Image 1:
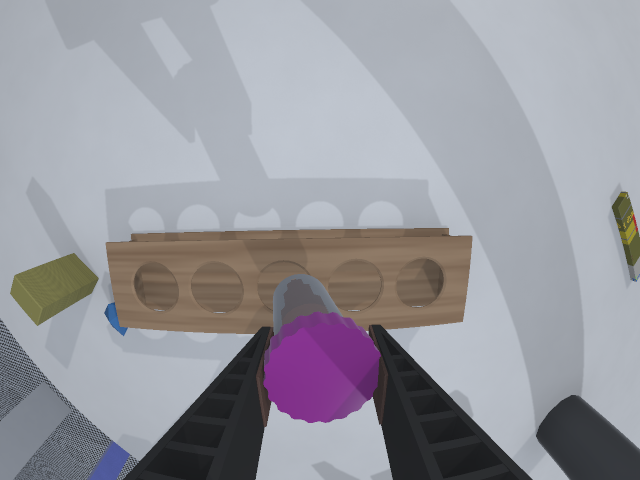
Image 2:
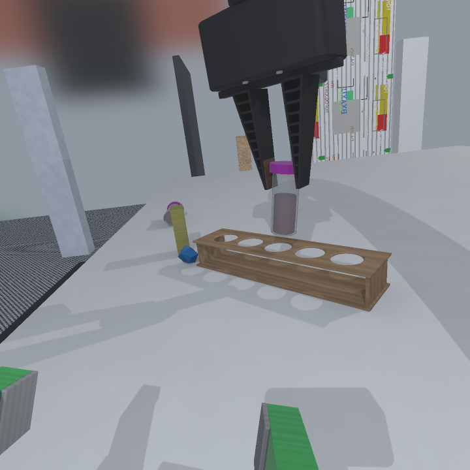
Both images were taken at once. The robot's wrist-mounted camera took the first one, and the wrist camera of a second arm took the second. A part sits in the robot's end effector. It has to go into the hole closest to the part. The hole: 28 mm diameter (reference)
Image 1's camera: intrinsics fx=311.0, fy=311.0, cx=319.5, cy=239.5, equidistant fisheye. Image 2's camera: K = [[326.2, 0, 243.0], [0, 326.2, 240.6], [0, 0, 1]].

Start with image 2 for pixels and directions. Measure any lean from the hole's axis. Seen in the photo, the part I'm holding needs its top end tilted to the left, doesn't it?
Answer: Yes
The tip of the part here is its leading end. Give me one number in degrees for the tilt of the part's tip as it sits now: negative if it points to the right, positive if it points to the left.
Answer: +6°
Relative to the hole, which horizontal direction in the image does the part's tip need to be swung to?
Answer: Right
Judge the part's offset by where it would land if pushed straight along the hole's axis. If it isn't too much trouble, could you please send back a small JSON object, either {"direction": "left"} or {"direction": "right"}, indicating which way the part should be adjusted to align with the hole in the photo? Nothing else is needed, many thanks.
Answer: {"direction": "left"}
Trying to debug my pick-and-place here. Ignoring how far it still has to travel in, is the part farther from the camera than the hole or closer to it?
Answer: Closer
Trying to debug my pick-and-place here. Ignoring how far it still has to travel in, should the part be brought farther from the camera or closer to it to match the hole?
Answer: Farther
